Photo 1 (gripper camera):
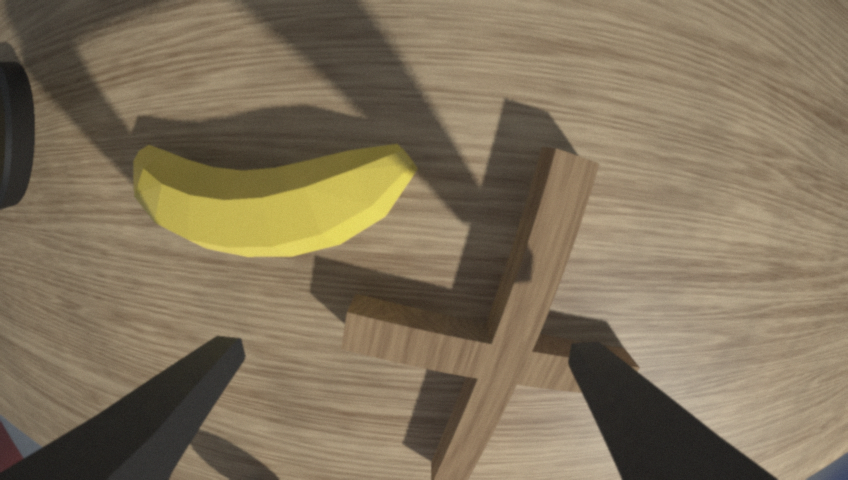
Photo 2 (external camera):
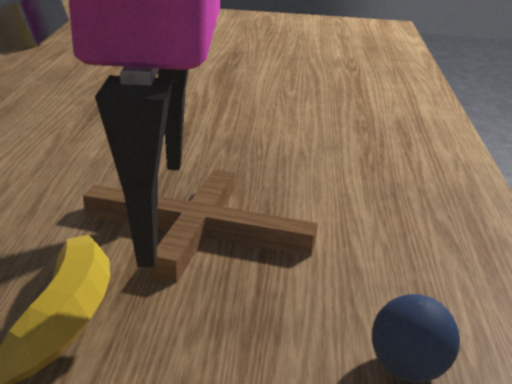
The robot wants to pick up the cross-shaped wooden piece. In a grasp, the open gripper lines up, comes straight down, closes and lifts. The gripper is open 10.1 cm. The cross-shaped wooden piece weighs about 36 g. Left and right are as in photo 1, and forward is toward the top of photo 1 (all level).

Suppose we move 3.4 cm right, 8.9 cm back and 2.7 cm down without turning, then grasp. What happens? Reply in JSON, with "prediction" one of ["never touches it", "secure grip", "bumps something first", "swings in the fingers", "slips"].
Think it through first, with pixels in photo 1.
Open fingertips: [376, 471] and [579, 462]
Their height above the table: 0.7 cm
Way in: clear.
The fingers overlap it by 0.8 cm from their tips.
Width at the pads: 1.5 cm
Once gripped, the pads press on it head-on.
Weight: about 36 g
Center of mass: [501, 354], 7.4 cm horizontally from the middle of where it's gripped
The pads can hold that.
Answer: {"prediction": "secure grip"}

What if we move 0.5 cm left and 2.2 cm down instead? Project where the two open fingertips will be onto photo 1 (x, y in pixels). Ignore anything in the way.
[258, 314] and [537, 319]

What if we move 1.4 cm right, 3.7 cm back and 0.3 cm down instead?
[305, 430] and [582, 428]
